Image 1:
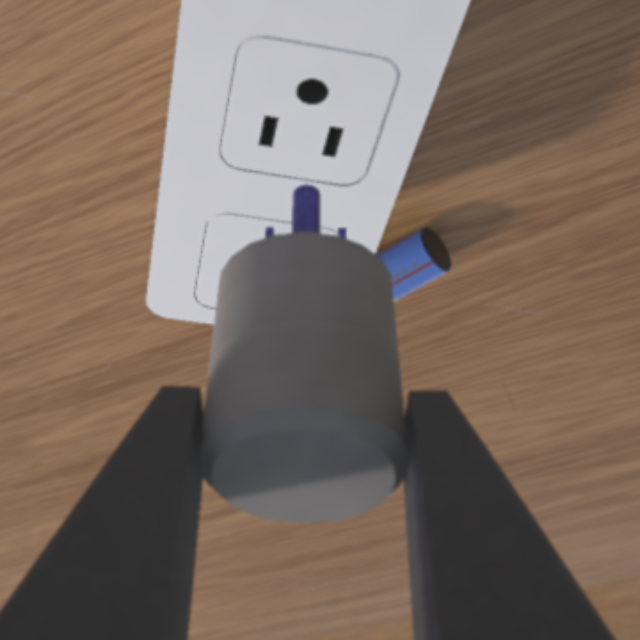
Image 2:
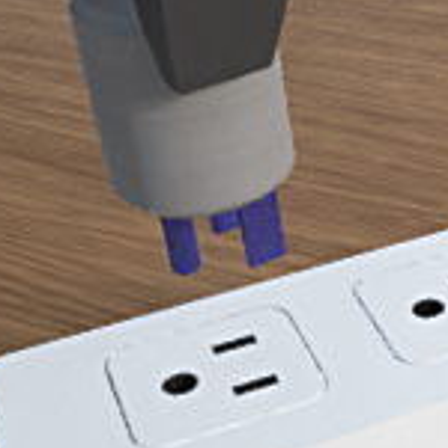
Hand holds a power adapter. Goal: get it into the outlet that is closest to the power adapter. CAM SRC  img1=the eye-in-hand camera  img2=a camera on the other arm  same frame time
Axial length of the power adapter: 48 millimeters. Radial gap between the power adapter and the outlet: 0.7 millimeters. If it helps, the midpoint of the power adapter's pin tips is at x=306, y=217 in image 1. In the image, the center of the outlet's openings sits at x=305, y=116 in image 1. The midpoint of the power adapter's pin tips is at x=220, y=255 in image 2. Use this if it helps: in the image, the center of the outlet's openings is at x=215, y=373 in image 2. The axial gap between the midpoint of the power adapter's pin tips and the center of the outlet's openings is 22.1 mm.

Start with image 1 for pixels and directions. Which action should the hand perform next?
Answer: Roll the power adapter 11° clockwise, as seen from its tail end. Move the power adapter 5 mm toward the viewer. Then slide it straight in.
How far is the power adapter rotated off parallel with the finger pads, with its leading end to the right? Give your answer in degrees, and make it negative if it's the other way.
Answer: 0
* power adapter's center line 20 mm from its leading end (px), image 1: x=305, y=307
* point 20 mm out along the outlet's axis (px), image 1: x=304, y=188
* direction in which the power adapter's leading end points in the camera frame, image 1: [0.01, -0.65, 0.76]
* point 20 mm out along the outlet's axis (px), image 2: x=195, y=278
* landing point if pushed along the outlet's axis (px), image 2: x=240, y=360
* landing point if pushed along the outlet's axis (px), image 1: x=307, y=136
